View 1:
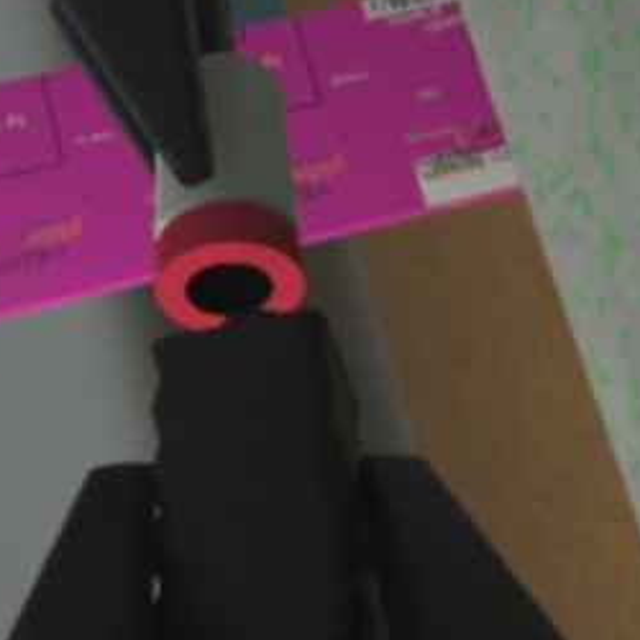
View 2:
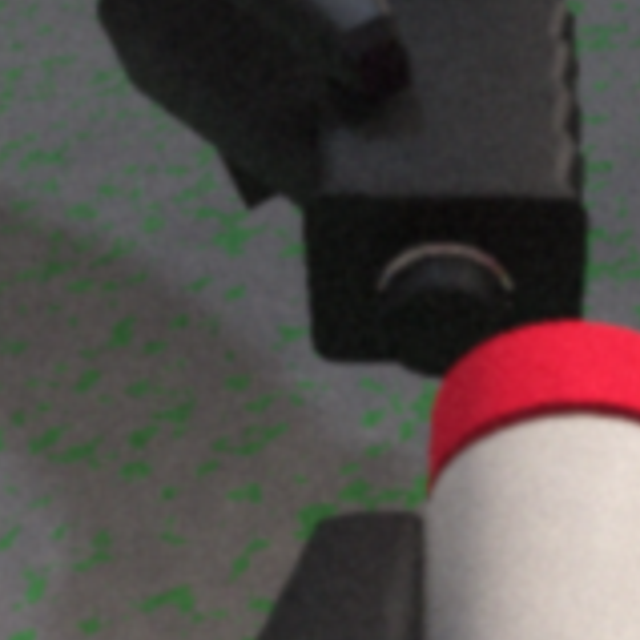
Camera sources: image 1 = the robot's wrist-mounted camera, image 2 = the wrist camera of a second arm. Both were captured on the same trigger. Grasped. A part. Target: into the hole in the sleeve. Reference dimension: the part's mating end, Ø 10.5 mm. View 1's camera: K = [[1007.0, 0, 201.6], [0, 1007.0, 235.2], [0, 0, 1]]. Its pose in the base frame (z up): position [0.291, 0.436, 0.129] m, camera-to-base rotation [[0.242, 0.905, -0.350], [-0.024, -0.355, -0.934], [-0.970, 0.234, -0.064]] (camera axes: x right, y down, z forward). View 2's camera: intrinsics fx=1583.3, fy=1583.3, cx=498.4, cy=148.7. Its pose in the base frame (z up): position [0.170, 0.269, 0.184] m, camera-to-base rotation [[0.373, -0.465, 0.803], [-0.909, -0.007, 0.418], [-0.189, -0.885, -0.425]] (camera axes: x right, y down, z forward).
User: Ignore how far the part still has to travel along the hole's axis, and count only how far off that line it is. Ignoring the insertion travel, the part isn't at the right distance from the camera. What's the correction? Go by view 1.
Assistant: Move it farther from the camera.
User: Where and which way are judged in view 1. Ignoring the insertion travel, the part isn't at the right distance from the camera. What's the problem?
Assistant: It's too close to the camera.
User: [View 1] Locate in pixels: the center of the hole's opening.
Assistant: (229, 290)
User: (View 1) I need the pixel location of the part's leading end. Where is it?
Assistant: (257, 335)
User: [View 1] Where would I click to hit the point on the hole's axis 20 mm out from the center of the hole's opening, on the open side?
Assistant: (237, 424)
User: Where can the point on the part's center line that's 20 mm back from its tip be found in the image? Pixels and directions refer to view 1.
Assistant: (269, 498)
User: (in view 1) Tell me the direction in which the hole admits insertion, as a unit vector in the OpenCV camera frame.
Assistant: [-0.02, -0.76, 0.65]
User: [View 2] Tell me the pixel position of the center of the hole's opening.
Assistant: (570, 424)
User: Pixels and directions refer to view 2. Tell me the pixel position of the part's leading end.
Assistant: (443, 335)
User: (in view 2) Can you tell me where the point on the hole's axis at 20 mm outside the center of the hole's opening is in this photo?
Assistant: (562, 238)
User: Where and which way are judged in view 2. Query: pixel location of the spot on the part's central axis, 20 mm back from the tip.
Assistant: (450, 178)
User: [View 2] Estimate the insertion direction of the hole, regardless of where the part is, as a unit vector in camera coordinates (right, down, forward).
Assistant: [0.00, 0.60, -0.80]
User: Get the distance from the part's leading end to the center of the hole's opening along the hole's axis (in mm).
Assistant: 15
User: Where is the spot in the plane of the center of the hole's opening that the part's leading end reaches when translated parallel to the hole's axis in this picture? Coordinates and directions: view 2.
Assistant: (437, 476)
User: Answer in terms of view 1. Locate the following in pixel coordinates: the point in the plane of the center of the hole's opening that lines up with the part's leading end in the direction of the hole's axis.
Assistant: (250, 237)
